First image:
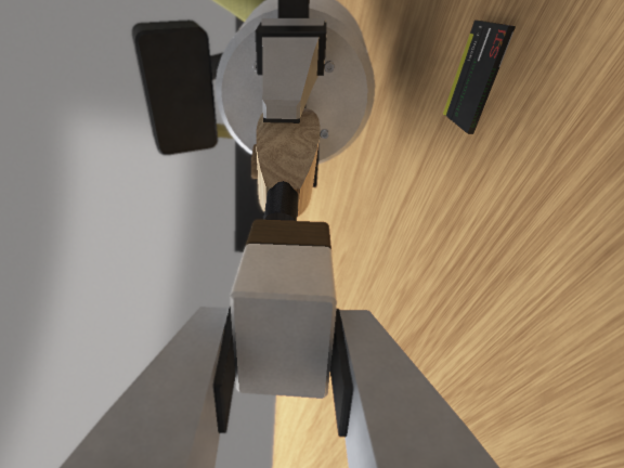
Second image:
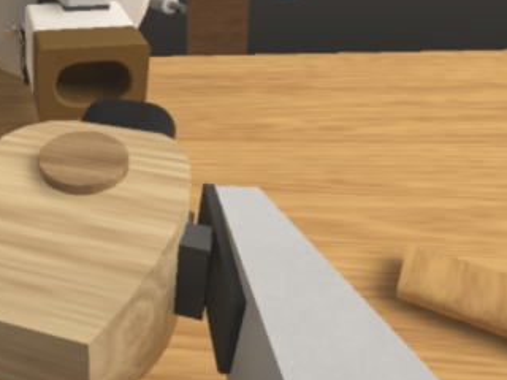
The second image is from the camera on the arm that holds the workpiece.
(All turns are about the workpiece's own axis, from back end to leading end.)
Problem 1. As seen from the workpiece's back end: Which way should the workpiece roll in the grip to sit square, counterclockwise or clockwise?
clockwise
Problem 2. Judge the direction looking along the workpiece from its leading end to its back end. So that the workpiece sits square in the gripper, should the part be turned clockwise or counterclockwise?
counterclockwise
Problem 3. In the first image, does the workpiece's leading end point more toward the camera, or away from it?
toward
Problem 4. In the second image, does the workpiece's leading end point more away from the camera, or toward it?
away
